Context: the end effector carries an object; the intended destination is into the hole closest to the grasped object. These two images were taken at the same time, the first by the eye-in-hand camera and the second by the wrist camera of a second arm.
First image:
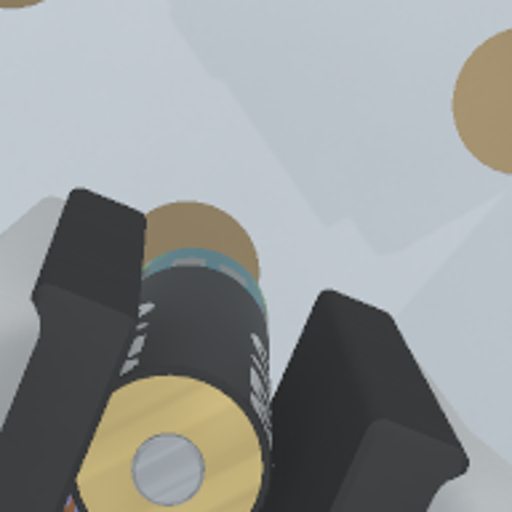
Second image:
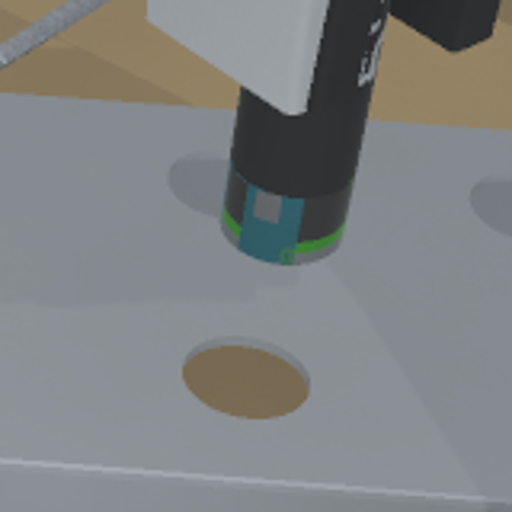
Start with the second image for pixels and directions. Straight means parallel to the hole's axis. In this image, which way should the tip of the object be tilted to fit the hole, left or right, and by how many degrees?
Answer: Left, 1.7 degrees
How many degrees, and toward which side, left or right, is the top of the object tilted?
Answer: 1.7 degrees, left
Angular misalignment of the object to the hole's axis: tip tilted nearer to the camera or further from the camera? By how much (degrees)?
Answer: Further, 2.1°
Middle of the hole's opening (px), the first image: (186, 273)
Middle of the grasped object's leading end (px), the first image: (193, 321)
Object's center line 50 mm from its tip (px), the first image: (168, 467)
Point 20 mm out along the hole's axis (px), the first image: (187, 313)
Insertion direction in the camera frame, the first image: [0.00, -0.25, 0.97]
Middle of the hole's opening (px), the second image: (246, 377)
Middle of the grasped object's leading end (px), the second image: (281, 228)
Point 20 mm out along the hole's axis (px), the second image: (274, 246)
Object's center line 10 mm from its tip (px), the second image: (293, 160)
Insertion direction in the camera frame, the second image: [-0.03, 0.75, 0.67]
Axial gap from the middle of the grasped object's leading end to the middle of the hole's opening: 22 mm
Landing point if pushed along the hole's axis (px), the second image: (249, 375)
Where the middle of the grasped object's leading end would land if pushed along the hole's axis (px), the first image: (191, 275)
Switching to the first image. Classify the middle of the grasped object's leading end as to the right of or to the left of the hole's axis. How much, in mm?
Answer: 0 mm
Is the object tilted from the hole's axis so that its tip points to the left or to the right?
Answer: Right
